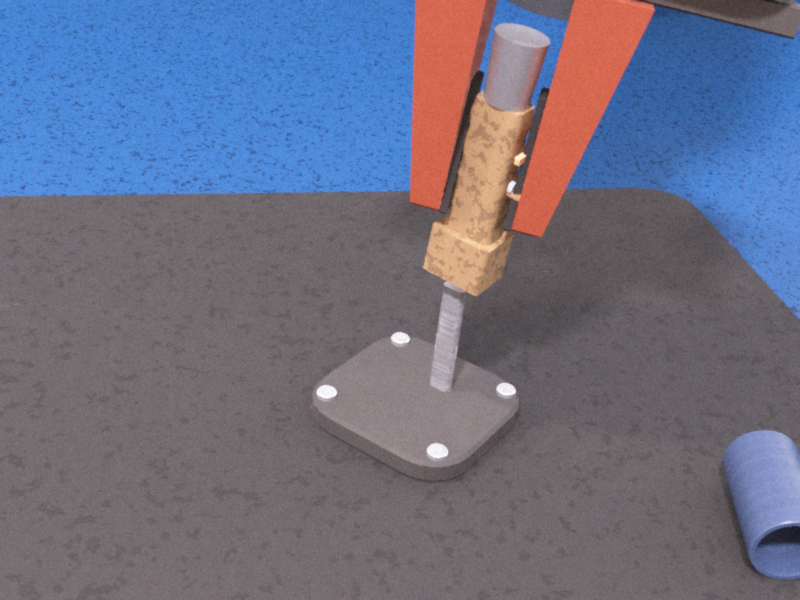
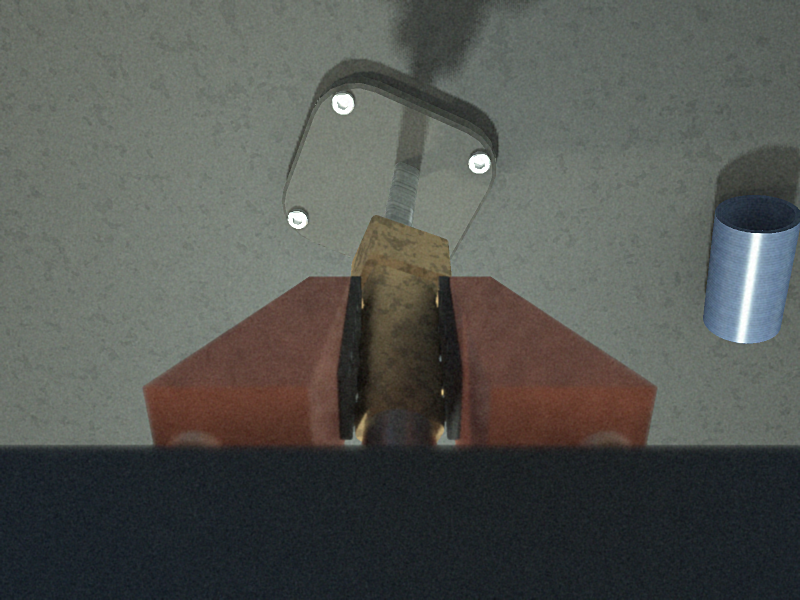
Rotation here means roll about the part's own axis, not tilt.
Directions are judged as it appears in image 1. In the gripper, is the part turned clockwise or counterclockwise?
clockwise
